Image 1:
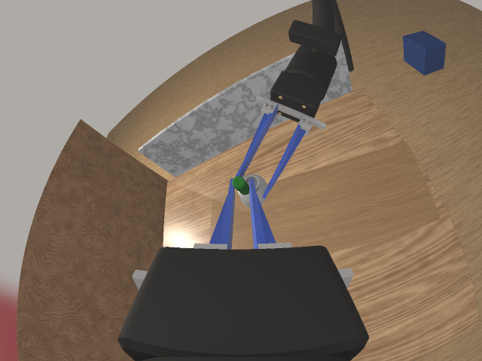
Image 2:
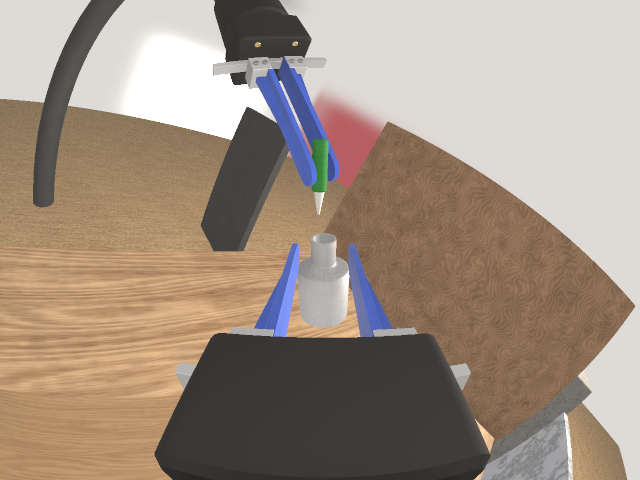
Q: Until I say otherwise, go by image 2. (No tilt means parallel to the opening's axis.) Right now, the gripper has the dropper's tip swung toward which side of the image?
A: Left
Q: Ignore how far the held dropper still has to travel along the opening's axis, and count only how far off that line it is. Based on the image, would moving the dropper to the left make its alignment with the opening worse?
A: Yes
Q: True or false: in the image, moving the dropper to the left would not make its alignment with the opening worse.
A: False
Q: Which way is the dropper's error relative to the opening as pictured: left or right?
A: Left
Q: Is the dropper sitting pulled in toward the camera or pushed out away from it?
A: Pushed out away from the camera, 15.6 mm.
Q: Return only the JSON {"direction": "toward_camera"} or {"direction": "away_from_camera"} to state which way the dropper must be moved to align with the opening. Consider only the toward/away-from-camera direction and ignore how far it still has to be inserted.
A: {"direction": "toward_camera"}
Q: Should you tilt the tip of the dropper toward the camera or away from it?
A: away
